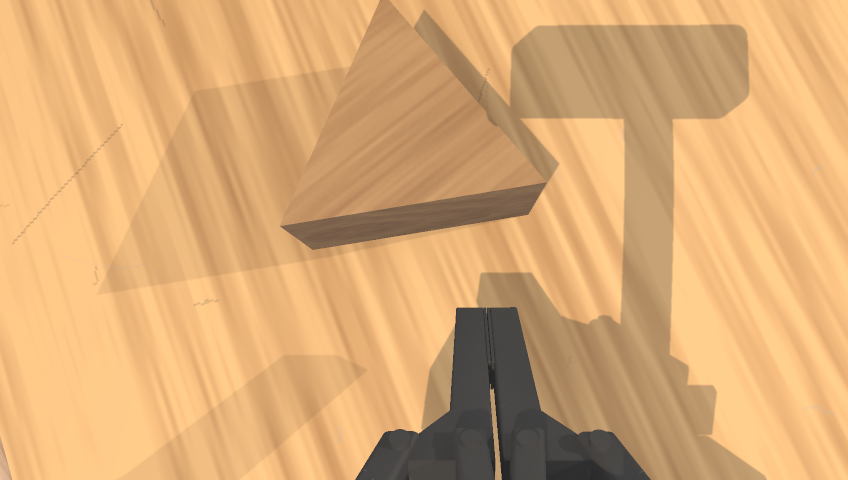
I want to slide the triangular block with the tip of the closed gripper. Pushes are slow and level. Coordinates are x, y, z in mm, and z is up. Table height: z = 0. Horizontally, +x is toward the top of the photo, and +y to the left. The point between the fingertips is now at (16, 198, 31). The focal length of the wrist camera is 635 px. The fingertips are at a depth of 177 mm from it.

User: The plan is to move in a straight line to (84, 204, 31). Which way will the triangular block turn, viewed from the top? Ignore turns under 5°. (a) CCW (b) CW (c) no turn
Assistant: a

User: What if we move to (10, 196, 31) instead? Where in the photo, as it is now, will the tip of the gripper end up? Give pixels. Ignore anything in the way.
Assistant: (495, 343)

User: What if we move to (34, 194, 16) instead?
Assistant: (494, 265)
